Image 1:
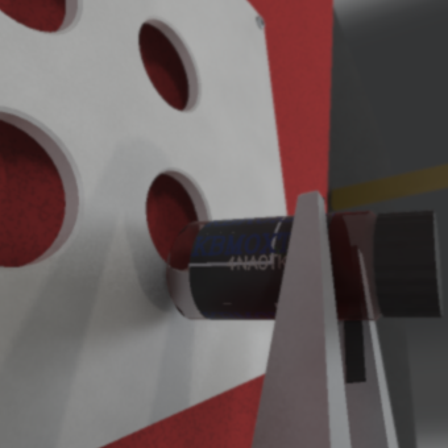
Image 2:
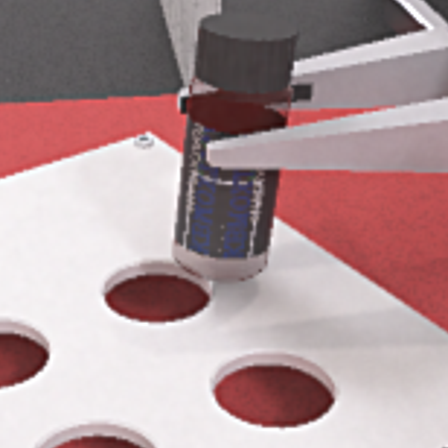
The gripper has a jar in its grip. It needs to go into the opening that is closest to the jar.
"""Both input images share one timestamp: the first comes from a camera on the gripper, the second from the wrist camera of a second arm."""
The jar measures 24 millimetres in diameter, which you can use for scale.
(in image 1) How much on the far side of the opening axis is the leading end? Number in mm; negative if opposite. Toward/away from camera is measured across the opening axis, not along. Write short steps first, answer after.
Image 1: leading end at [190, 269], opening at [183, 219]
Image 2: leading end at [218, 264], opening at [157, 289]
Let g be the gap along the axis, d the offset away from image 1's camera, and s the offset downward in image 1
s ≈ 13.3 mm
In image 1 it looks -0.8 mm out along the axis: 0.82 g + 0.56 d - 0.04 s = -0.8
In image 2 it looks 15.6 mm across the axis (right is positive): -0.71 d + 0.71 s = 15.6
Solving: g = 5.6 mm, d = -8.7 mm
Answer: -8.7
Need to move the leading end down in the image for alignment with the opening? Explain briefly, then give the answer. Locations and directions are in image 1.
Leading end at [190, 269], opening at [183, 219]
Gap along the axis ≈ 5.6 mm
Pushed straight in, it lands at [171, 273]
Its miss has a component of 50.4 px down in the image
Scale that way ≈ 3.79 px/mm
Offset = 50.4 / 3.79 = 13.3 mm
Answer: No
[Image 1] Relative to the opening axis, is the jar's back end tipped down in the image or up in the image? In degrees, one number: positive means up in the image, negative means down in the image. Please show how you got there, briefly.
Leading end at [190, 269]
50 mm back along its center line: [390, 264]
If it were straight, that would be at [385, 233]
The difference has a component of 31.4 px down in the image
At about 4.58 px/mm, that's 31.4 / 4.58 = 6.9 mm
Its back end leans asin(6.9 / 50) = 8° that way, so its leading end points up in the image
Answer: -8
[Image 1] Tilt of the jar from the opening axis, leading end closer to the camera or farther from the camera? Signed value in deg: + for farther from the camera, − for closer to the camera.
-1
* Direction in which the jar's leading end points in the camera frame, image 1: [-0.96, 0.08, 0.26]
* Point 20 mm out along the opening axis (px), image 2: [157, 221]
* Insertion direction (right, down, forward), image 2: [0.04, 0.81, 0.59]
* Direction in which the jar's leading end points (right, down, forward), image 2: [-0.05, 0.86, 0.50]
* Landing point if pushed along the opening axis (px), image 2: [218, 282]
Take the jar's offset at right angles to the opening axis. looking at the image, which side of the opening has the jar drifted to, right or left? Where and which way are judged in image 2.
right
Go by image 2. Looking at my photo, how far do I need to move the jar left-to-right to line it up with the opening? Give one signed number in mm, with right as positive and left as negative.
-15.5 mm
